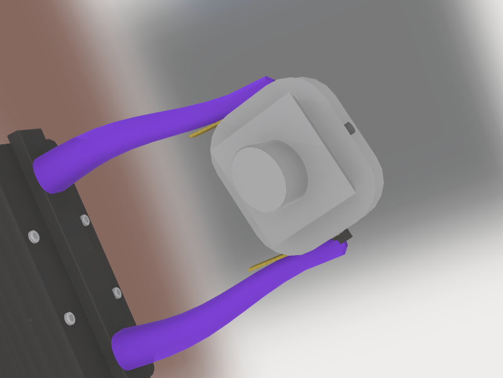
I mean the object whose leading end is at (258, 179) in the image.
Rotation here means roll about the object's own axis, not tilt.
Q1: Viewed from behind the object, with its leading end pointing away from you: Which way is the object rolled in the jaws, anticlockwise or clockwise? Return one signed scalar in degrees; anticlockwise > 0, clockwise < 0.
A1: -10
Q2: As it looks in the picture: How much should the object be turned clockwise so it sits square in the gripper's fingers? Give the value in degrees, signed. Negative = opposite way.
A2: +10
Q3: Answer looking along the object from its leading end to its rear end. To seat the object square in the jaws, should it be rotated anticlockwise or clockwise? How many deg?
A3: 10° clockwise
